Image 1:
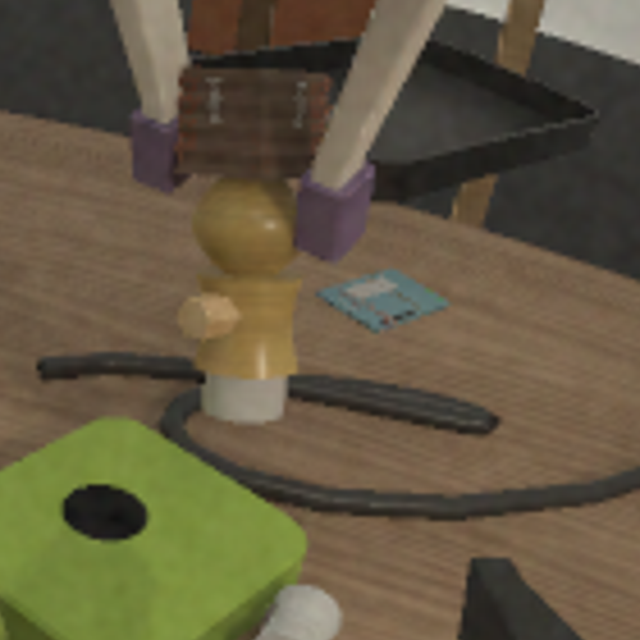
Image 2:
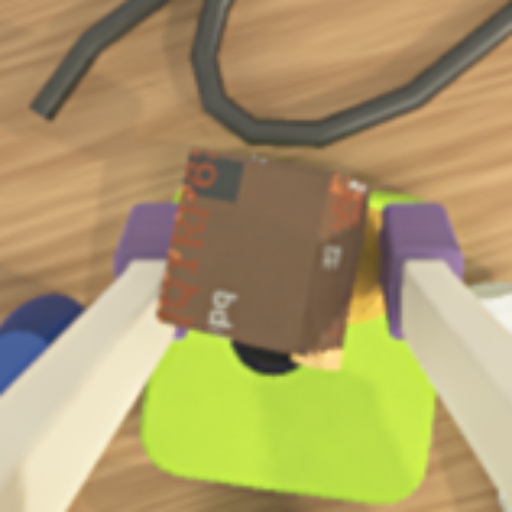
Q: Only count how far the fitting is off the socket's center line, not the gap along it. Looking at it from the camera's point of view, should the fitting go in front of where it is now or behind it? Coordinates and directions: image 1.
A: front

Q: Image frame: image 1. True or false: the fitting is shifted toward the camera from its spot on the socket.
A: False

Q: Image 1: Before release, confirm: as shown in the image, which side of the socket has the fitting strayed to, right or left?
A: Right

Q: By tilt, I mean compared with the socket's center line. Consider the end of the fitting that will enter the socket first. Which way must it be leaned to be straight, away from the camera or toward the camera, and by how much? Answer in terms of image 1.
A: Away from the camera, 18°

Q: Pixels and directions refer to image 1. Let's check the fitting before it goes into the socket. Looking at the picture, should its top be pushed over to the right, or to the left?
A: Right

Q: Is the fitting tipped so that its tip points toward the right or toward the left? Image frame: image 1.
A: Its tip points toward the right.

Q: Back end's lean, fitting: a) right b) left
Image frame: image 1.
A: b
